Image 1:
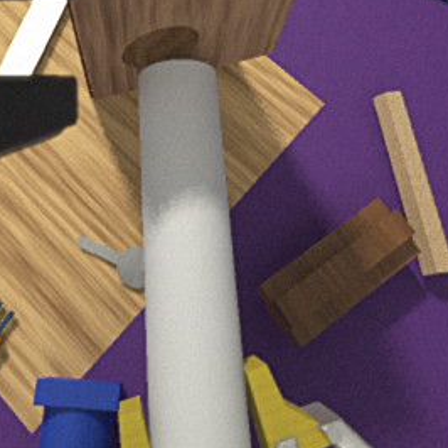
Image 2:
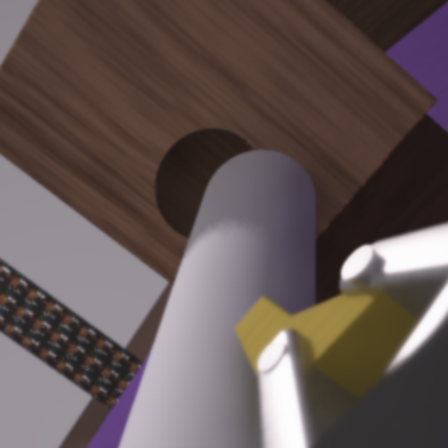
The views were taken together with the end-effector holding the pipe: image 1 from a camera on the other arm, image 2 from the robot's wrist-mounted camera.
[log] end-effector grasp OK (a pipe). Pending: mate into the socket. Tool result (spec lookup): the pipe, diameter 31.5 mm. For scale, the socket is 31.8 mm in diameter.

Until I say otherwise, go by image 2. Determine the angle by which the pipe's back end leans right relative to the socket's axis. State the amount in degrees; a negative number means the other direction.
-8
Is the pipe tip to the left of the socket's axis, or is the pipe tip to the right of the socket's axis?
right
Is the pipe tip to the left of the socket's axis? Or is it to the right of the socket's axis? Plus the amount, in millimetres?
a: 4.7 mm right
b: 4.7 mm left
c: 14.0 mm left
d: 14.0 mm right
d
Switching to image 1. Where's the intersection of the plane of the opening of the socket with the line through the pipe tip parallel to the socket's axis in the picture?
(171, 60)
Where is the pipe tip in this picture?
(177, 76)
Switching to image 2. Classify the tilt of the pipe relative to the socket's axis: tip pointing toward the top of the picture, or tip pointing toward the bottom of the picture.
up
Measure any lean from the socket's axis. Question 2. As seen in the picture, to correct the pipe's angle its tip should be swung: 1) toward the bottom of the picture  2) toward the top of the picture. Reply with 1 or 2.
1
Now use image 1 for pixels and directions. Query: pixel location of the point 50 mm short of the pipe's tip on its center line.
(184, 201)
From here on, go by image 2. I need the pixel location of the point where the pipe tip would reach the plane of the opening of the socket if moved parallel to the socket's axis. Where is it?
(255, 202)
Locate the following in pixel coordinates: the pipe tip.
(258, 206)
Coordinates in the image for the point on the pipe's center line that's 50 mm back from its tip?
(245, 282)
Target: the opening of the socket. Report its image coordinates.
(208, 186)
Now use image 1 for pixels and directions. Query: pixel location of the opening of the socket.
(161, 47)
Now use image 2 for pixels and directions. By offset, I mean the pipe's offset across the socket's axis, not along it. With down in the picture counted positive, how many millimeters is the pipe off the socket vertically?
4.2 mm
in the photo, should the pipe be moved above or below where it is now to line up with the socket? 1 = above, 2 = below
1
